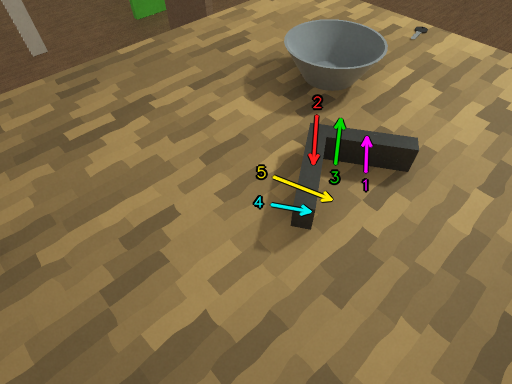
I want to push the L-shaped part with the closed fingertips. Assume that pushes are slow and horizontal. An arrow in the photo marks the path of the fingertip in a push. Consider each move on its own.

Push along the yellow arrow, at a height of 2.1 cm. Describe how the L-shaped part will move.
It slides, and turns counterclockwise by about 30° (seen from above).

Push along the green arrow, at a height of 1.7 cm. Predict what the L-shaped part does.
It slides along with almost no turn.

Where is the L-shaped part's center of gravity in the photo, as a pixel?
[336, 161]
